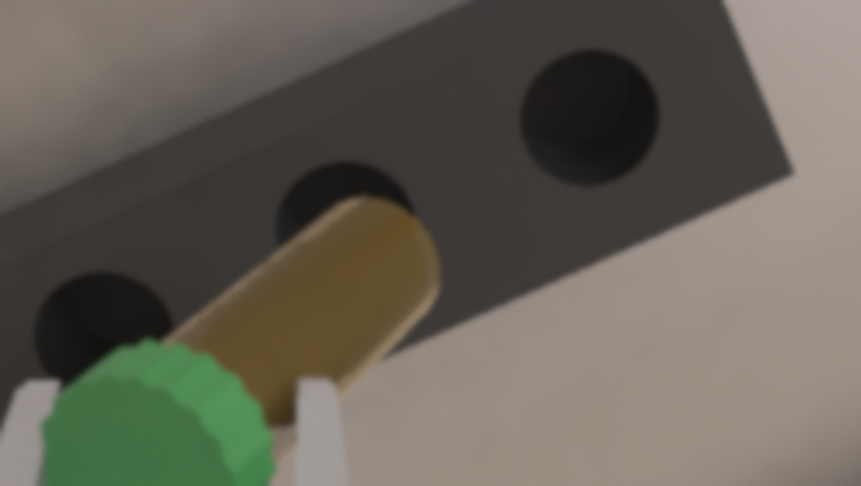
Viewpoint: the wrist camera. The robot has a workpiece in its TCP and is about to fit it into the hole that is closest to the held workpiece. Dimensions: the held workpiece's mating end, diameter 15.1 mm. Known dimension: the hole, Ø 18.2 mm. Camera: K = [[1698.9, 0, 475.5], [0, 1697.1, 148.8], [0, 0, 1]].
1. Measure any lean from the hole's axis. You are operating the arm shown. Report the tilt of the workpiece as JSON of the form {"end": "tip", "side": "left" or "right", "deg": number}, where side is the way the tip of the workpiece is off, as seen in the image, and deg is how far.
{"end": "tip", "side": "right", "deg": 24}

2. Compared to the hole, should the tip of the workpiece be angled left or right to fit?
Left.

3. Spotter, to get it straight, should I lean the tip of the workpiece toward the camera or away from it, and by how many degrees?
Away from the camera, 4°

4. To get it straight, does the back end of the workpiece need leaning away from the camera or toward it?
Toward the camera

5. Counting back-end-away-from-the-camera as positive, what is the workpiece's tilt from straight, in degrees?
4 degrees

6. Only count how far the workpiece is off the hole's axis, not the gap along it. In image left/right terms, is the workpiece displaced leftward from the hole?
No

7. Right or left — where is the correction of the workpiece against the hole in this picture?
Left

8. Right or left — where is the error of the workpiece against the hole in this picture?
Right

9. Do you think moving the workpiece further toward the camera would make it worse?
Yes
